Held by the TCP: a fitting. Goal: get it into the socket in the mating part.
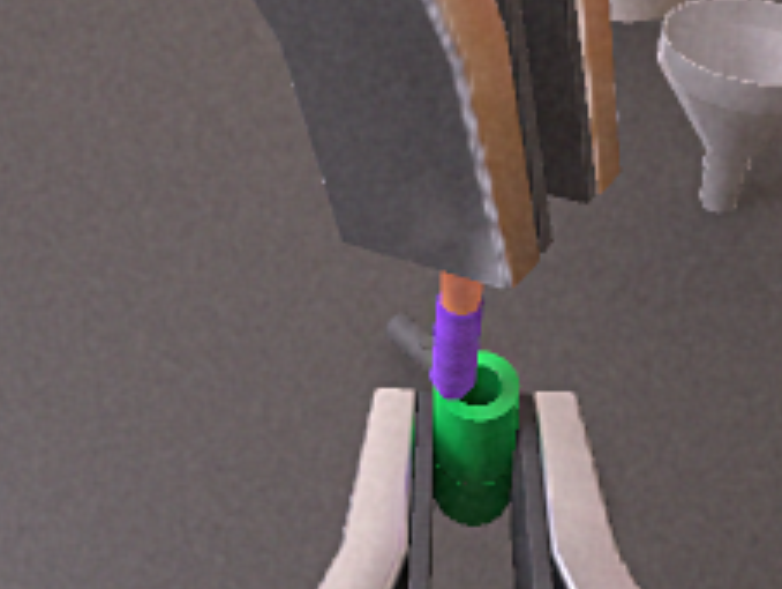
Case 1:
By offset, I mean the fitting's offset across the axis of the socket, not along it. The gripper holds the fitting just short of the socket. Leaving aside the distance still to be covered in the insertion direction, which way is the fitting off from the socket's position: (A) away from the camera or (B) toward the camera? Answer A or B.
B
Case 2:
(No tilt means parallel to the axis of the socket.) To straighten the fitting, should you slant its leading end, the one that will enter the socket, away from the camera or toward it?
away
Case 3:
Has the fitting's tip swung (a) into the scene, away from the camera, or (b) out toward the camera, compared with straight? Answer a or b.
b
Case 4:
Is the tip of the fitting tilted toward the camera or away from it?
toward
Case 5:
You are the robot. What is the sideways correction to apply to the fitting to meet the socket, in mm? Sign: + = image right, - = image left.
+3.4 mm
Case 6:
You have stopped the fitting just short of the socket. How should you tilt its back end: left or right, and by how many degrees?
Left, 3°
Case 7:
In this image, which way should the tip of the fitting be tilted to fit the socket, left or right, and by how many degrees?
Right, 3 degrees
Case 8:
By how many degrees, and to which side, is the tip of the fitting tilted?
3° to the left
